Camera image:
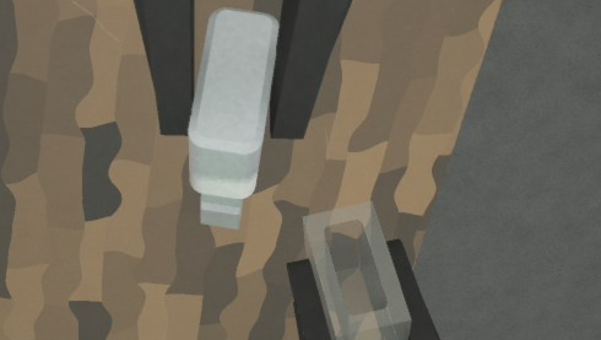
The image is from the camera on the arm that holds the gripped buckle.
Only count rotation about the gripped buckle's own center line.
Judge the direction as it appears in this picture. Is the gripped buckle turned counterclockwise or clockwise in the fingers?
Clockwise
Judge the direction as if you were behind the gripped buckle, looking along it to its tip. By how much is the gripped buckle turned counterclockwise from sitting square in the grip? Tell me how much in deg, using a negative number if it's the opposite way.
-8
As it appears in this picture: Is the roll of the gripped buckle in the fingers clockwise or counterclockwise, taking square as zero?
Clockwise
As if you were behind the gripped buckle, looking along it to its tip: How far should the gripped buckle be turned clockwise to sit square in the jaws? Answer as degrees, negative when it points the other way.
-8
